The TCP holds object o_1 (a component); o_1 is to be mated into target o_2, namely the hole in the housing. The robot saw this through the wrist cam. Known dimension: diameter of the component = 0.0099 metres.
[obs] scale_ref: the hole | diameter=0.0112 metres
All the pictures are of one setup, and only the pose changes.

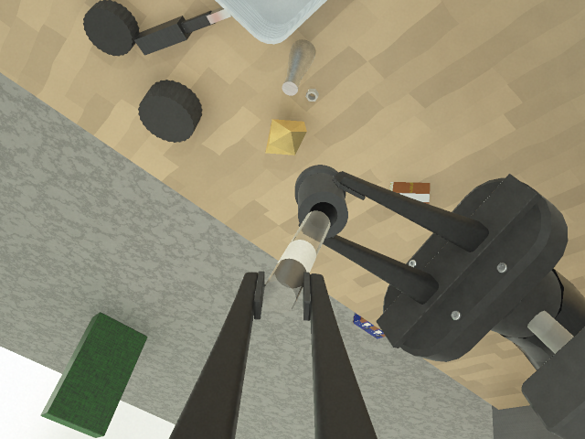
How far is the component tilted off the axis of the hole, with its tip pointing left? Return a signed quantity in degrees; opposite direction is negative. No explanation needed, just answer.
-13
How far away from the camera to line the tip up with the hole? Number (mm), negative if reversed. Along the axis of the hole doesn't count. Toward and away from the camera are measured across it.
0
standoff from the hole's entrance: 7 mm

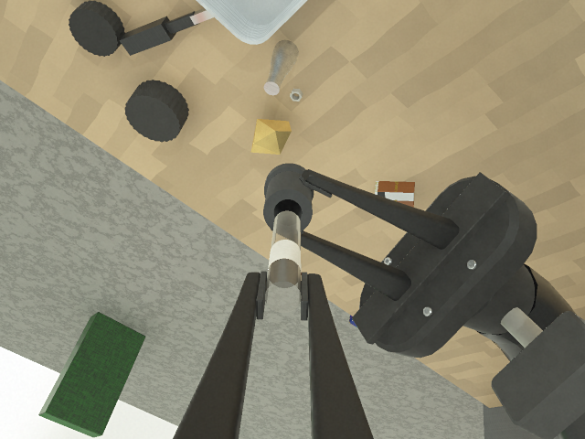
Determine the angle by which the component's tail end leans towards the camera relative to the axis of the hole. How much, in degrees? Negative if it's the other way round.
0
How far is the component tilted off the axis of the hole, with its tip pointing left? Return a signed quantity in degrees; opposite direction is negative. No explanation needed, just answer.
0
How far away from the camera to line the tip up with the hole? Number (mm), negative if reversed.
0
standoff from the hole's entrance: 10 mm

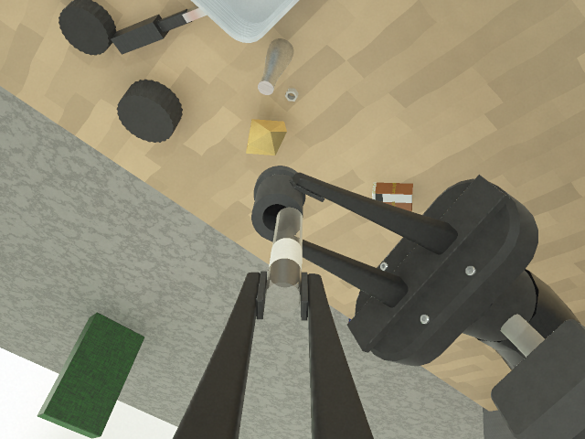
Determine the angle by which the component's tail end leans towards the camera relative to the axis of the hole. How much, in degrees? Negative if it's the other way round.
-2
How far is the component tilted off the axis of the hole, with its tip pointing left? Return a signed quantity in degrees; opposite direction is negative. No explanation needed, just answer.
-1
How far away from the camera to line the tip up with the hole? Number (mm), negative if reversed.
1
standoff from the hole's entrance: 1 mm

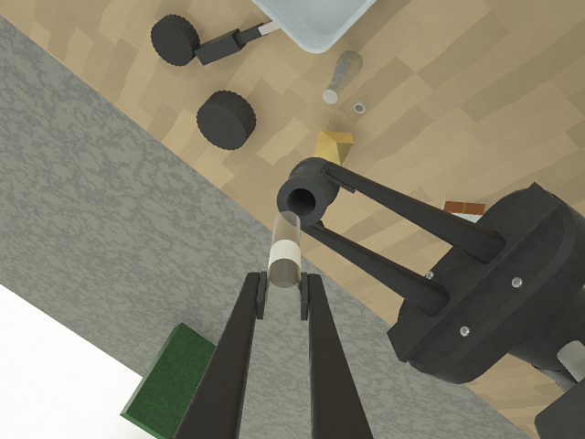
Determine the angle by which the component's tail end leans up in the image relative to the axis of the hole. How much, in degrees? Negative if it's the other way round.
-3
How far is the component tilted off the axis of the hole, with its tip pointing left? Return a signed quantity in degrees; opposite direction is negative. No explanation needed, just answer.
11
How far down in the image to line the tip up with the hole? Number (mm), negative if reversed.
-6
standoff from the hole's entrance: 6 mm

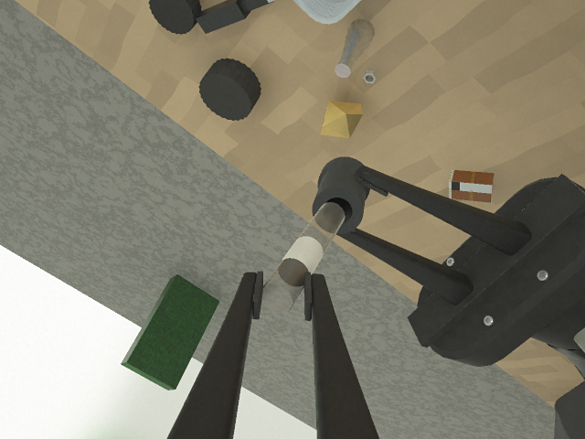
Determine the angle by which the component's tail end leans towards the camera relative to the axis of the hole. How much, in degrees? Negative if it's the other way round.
-5
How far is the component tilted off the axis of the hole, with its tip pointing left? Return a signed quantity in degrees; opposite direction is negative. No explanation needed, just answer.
-10
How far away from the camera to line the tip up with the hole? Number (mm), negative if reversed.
1
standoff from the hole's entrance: 6 mm

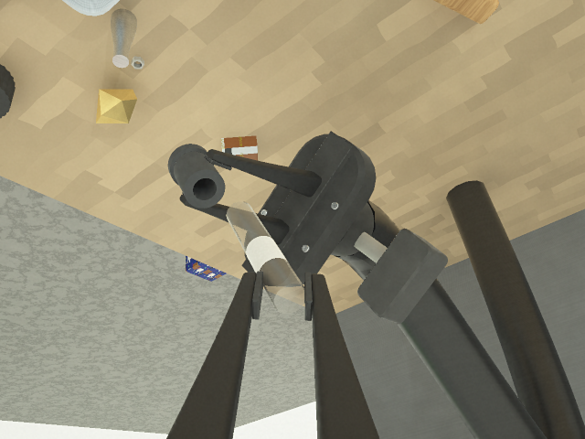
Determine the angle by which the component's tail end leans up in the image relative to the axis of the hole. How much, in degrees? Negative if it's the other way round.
0
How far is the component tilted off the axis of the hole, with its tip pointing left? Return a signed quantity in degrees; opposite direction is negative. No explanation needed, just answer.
-2
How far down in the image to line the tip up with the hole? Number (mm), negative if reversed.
13
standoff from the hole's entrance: 52 mm

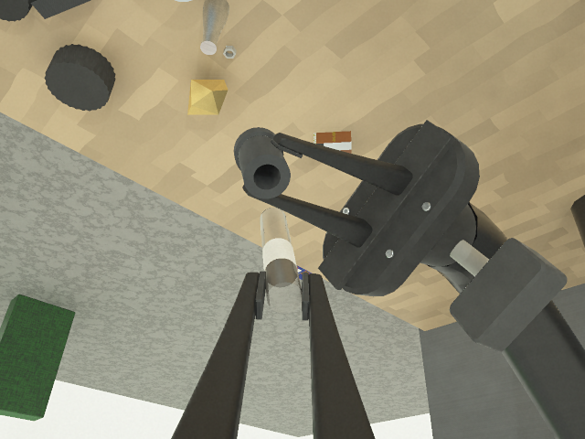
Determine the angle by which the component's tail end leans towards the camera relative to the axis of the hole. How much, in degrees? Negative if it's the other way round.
5
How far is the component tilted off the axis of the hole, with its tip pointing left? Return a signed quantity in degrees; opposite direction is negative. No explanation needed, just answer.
-4
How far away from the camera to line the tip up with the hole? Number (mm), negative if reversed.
-7
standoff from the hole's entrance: 23 mm
